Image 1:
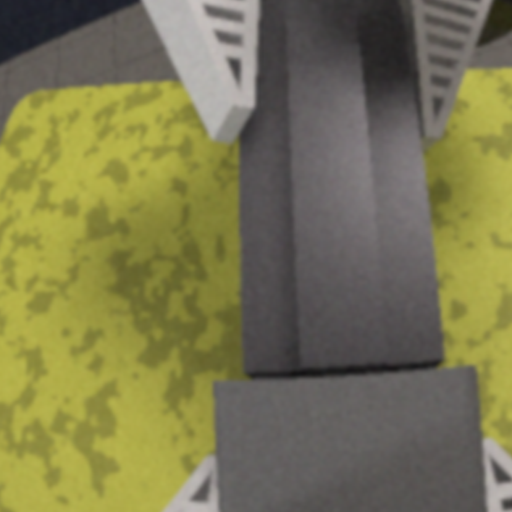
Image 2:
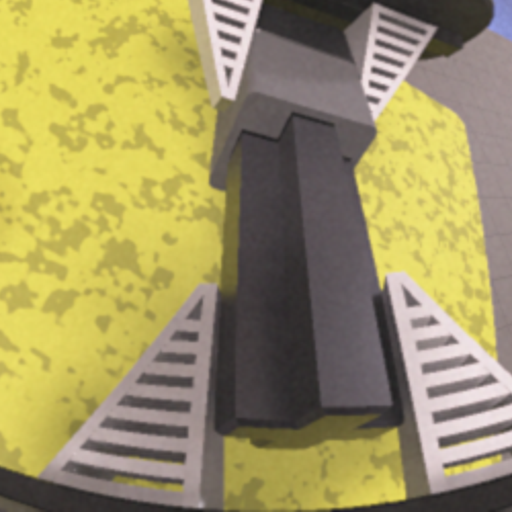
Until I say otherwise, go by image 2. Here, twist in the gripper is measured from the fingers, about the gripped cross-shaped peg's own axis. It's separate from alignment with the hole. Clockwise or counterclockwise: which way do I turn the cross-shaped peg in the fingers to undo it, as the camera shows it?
counterclockwise
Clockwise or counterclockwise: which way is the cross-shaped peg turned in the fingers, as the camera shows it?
clockwise
